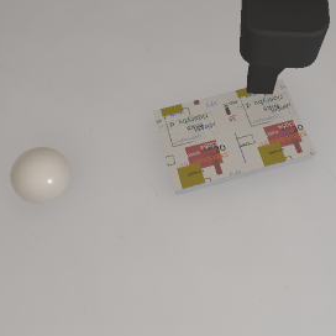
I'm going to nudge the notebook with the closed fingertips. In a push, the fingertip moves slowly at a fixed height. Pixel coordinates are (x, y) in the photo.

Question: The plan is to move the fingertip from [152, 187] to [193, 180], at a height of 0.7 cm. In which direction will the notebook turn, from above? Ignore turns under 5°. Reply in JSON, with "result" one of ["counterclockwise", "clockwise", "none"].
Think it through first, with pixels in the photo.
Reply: In the photo, it goes mostly right.
The center of mass is at [231, 134].
The push's line passes below the center of mass.
Pushing right, below the center of mass, turns it counterclockwise.
Answer: {"result": "counterclockwise"}
